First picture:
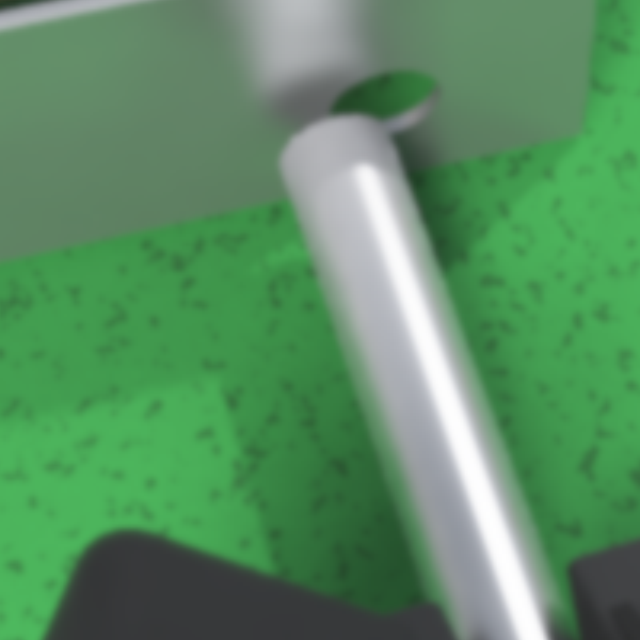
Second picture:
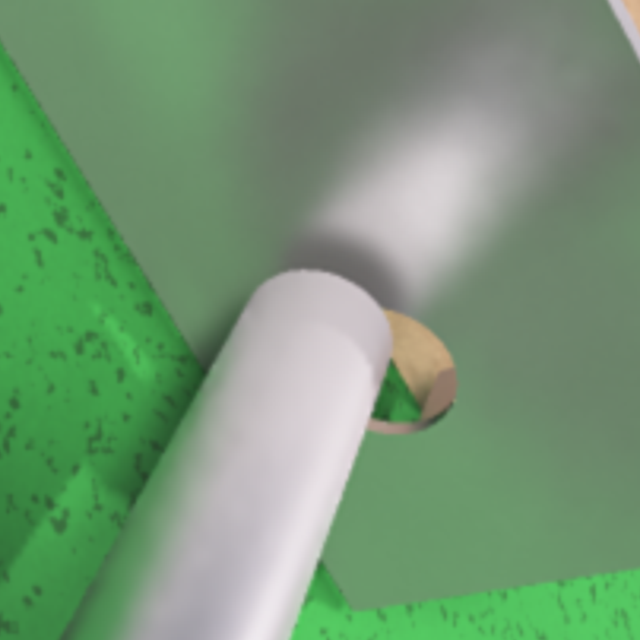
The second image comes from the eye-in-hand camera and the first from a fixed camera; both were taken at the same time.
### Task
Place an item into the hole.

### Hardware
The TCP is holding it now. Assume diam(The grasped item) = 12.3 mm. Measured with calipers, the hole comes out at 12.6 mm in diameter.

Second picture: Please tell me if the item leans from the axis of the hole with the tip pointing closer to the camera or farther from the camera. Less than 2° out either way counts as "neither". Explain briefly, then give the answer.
If it were straight, the item would be seen about 35° from end-on
It's seen about 36° from end-on
Its tail end leans 36 - 35 = 1° farther from the camera, so its tip points closer to the camera
=> neither

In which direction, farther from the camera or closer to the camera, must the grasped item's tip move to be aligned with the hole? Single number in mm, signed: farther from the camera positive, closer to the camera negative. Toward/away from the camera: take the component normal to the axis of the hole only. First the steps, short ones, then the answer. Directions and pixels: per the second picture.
The second picture: tip at (319, 329), hole at (380, 372)
The first picture: tip at (332, 144), hole at (385, 103)
Let g be the gap along the axis, d the offset away from the second picture's camera, and s the offset to the right in the second picture
s ≈ -6.1 mm
In the second picture it looks -1.1 mm out along the axis: 0.58 g + 0.81 d + 0.04 s = -1.1
In the first picture it looks 2.5 mm out along the axis: 0.86 g + 0.45 d - 0.26 s = 2.5
Solving: g = 2.6 mm, d = -2.9 mm
=> 2.9

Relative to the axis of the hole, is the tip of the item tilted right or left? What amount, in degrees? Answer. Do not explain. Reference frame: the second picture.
Left, 3°

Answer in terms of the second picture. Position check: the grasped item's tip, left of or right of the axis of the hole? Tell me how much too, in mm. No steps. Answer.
Left, 6.1 mm
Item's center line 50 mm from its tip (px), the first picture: (478, 557)
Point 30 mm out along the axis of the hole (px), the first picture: (456, 344)
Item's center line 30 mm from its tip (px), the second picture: (204, 578)
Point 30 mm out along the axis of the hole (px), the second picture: (266, 609)
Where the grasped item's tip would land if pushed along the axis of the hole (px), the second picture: (328, 313)
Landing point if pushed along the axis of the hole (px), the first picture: (326, 123)

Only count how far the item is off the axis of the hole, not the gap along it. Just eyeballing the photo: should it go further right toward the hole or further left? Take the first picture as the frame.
It should go further right.

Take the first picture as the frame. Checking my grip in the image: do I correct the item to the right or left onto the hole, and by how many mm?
Right, 6.7 mm
